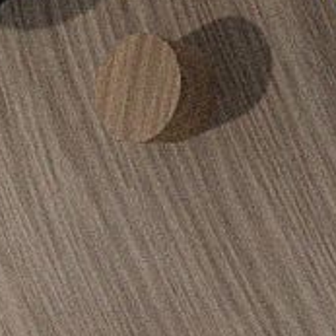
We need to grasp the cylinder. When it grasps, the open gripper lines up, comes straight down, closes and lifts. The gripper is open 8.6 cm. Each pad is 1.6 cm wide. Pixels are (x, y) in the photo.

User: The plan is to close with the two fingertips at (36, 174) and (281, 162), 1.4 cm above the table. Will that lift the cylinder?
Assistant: No
